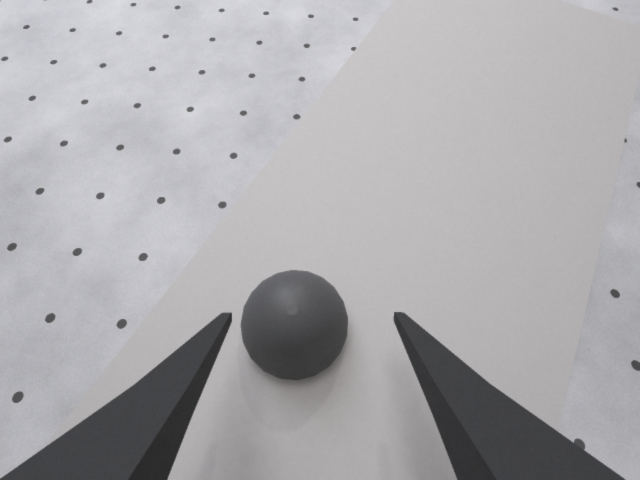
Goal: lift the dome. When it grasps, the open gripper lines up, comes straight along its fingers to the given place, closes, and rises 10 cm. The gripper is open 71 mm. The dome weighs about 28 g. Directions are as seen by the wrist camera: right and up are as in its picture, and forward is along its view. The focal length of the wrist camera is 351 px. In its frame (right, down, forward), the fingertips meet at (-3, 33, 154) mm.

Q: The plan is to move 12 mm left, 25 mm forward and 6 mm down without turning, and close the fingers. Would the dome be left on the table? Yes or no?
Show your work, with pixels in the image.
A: Open fingertips: (220, 317) and (359, 316)
Their height above the table: 9 mm
Way in: clear.
The fingers overlap it by 22 mm from their tips.
Width at the pads: 53 mm
Once gripped, the pads press on it about 15° from head-on.
Weight: about 28 g
Center of mass: (294, 318)
The pads can hold that.
Answer: No

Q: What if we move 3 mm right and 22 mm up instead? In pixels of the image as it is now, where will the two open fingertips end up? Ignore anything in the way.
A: (239, 266) and (401, 266)

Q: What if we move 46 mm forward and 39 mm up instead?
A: (252, 229) and (376, 230)
